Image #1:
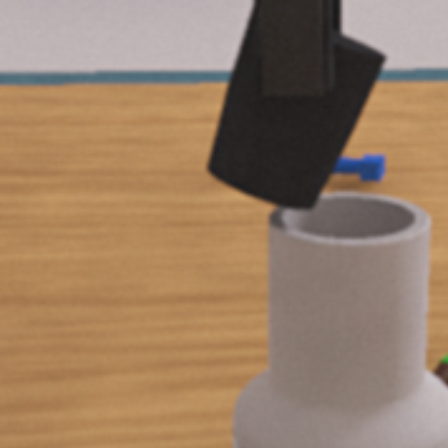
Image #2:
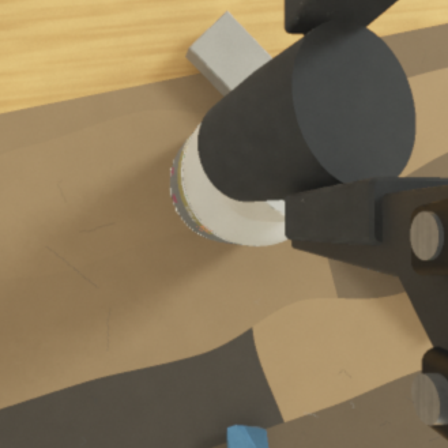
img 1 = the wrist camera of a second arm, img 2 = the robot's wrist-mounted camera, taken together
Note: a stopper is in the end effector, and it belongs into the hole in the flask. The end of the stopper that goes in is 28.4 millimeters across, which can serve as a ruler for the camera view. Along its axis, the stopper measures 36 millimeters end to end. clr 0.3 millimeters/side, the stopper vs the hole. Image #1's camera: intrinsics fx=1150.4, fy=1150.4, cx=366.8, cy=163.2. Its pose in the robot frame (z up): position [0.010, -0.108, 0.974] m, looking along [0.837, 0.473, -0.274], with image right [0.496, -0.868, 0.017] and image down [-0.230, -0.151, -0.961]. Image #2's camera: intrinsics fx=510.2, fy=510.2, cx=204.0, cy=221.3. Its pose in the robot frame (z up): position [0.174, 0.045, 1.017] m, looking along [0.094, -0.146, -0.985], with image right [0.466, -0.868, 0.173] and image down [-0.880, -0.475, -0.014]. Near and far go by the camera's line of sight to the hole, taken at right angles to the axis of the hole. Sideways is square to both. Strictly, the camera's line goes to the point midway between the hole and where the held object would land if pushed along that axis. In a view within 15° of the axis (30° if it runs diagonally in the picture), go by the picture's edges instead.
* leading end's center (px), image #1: [261, 186]
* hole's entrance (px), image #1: [349, 216]
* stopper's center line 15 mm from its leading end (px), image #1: [285, 122]
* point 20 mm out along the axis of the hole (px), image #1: [350, 127]
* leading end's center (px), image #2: [243, 150]
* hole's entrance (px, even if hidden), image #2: [309, 151]
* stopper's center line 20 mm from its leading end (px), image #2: [299, 127]
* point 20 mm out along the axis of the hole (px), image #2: [343, 137]
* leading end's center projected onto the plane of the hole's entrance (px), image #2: [236, 154]
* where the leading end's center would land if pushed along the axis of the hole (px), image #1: [261, 216]
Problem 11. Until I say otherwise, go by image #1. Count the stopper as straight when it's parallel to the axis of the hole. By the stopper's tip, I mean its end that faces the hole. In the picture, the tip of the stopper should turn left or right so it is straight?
right
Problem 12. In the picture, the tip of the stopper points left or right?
left
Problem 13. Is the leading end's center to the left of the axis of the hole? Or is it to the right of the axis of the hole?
left
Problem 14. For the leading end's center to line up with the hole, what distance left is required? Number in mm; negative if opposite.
-19.0
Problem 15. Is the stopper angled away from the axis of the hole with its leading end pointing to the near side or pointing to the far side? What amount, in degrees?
4° to the near side
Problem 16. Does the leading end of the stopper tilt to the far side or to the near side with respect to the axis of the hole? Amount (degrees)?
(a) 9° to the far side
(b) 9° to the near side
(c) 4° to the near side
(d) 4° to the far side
c
